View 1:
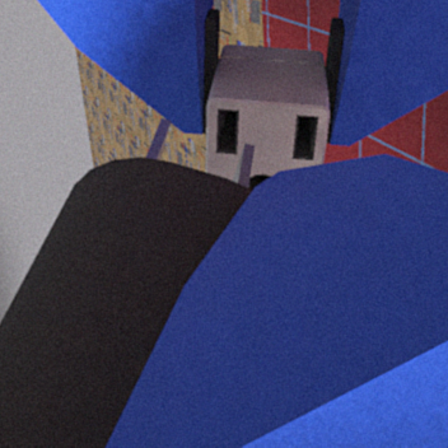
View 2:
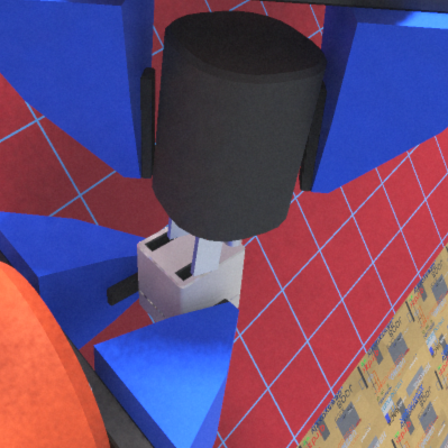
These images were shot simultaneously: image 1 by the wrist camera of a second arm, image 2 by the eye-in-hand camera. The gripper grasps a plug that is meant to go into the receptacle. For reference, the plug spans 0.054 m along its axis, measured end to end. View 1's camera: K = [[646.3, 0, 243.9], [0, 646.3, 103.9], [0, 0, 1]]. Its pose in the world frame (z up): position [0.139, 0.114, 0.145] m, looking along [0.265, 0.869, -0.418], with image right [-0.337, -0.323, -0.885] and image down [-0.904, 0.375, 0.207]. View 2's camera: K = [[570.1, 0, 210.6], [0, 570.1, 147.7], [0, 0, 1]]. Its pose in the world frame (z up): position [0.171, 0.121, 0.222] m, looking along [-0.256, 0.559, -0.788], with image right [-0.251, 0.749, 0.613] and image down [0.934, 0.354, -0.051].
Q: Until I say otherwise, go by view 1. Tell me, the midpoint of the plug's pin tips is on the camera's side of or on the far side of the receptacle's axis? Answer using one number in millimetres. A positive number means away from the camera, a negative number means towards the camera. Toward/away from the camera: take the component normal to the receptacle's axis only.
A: -1.9
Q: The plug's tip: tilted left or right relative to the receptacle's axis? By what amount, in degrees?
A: Right, 2°
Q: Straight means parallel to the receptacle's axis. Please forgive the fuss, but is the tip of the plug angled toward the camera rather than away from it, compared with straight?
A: Yes
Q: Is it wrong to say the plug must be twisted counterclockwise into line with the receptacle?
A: No
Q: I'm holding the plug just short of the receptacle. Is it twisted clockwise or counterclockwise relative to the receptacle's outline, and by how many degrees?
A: Clockwise, 13 degrees.
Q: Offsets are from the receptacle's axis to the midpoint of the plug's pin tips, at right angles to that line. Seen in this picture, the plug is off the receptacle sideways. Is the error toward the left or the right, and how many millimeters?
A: Toward the left, 10.5 mm
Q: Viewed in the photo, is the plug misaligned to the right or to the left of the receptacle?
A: Left
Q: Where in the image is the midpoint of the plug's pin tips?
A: [195, 173]
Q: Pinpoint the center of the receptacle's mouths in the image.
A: [264, 161]
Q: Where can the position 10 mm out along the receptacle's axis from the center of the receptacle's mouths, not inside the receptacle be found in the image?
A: [261, 196]
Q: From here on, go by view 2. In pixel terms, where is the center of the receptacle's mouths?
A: [191, 245]
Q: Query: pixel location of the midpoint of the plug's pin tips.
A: [210, 247]
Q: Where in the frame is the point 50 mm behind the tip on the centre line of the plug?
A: [242, 57]
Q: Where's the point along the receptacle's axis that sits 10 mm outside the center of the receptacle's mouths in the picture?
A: [192, 217]
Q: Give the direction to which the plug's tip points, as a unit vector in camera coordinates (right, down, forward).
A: [-0.12, 0.82, 0.56]
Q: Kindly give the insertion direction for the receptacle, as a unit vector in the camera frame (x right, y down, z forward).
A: [-0.05, 0.81, 0.58]
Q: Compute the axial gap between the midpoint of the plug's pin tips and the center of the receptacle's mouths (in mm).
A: 9.2 mm
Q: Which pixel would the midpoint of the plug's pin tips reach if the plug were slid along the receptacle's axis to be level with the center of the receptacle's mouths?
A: [209, 273]
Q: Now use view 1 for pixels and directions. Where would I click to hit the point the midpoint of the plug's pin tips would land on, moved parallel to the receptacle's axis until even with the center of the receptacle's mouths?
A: [203, 142]
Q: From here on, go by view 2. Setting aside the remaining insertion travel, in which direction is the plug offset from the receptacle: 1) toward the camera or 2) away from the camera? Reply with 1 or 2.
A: 1
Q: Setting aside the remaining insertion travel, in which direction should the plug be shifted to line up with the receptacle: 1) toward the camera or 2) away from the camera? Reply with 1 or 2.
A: 2
